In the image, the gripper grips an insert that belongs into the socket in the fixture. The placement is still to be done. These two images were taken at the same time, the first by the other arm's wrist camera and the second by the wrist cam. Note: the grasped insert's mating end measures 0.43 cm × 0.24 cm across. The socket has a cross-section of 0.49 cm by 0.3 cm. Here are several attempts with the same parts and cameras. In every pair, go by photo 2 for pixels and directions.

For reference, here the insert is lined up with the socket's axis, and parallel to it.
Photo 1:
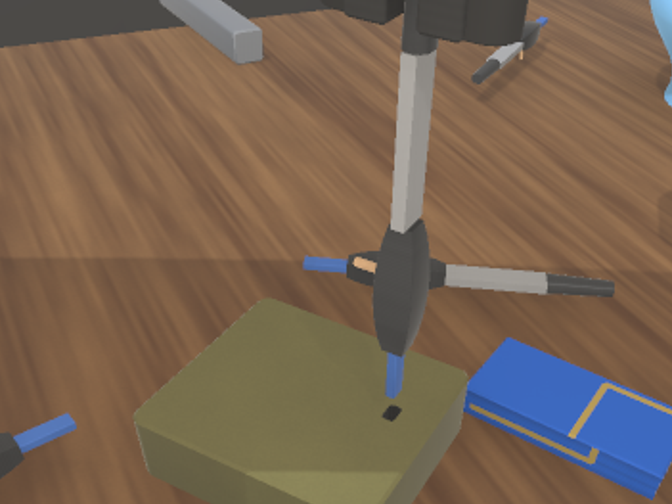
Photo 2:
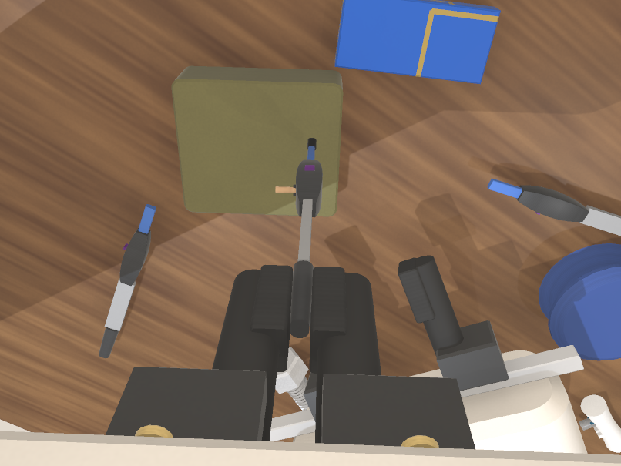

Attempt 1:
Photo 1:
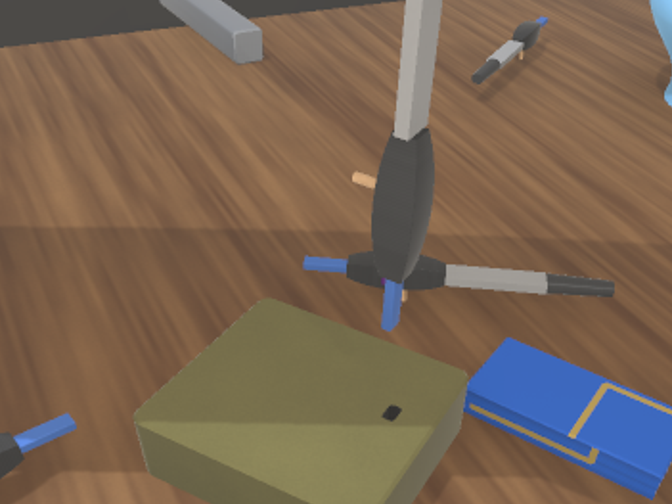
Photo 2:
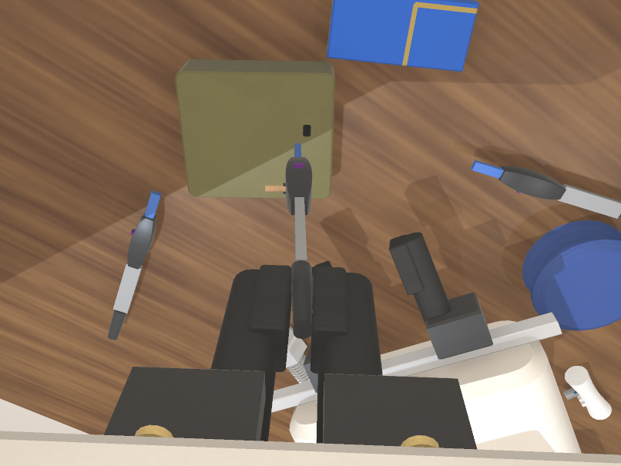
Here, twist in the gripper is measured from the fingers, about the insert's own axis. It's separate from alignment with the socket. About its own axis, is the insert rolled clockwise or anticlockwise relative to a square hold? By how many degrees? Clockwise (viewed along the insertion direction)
0.0°
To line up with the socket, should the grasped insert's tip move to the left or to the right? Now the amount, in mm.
right, 3.1 mm
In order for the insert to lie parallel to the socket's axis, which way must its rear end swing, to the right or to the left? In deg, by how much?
left, 2.4°
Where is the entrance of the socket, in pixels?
(306, 130)
